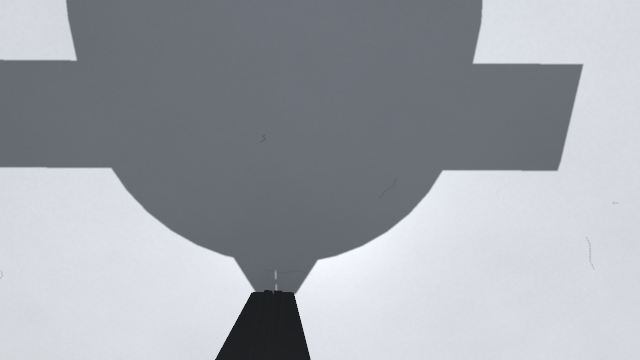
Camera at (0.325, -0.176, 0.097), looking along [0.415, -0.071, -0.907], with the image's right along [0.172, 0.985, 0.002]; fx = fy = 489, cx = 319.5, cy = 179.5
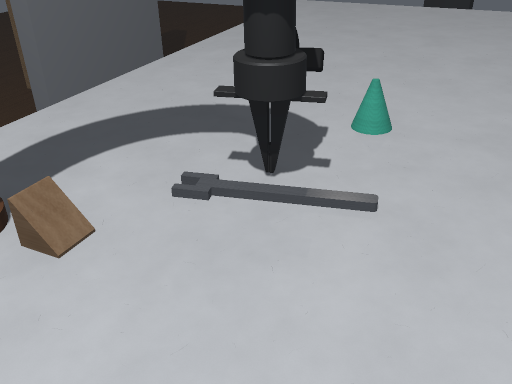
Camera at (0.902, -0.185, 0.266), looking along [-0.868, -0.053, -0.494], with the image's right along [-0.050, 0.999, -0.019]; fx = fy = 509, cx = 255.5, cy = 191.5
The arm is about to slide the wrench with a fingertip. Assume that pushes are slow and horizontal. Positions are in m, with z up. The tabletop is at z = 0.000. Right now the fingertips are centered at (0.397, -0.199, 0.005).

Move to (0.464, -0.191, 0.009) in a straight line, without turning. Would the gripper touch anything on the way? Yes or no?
Yes
